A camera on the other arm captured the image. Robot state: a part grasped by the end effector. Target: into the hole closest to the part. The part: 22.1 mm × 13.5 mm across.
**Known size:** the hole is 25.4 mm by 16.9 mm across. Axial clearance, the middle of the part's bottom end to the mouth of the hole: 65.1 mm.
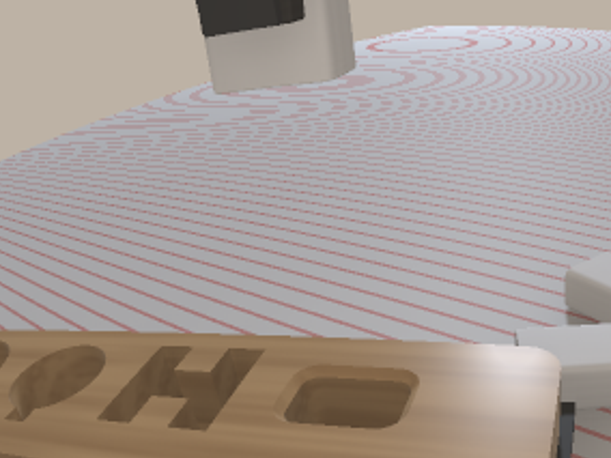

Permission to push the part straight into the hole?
Yes. It's lined up and straight, so slide it straight in.
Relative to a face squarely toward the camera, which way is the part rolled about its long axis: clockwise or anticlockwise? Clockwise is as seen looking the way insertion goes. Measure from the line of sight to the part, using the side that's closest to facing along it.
clockwise
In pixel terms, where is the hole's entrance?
[346, 394]
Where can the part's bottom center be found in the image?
[285, 79]
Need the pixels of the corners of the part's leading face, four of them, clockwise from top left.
[208, 96], [246, 79], [360, 66], [332, 81]
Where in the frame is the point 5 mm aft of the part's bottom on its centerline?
[280, 51]
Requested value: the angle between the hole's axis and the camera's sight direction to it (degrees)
55 degrees
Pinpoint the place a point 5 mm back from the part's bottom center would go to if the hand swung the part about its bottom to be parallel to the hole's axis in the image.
[280, 51]
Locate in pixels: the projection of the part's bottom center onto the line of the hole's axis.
[291, 78]
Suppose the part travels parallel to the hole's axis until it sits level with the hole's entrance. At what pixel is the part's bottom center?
[341, 396]
